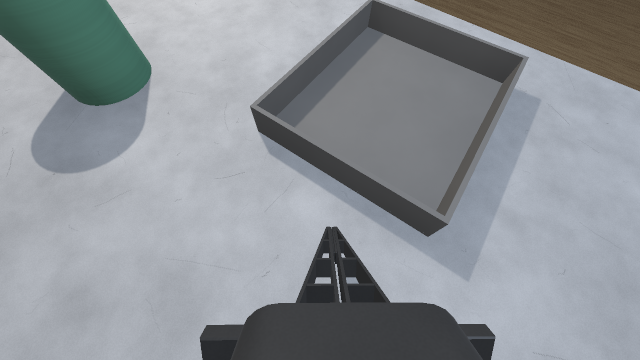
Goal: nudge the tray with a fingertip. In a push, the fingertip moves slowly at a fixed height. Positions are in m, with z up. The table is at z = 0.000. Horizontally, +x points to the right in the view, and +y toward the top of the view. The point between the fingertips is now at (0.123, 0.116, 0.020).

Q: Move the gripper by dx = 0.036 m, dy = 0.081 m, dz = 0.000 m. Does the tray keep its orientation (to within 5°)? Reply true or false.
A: true

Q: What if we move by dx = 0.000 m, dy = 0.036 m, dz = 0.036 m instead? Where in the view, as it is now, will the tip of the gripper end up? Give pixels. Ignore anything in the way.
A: (332, 159)
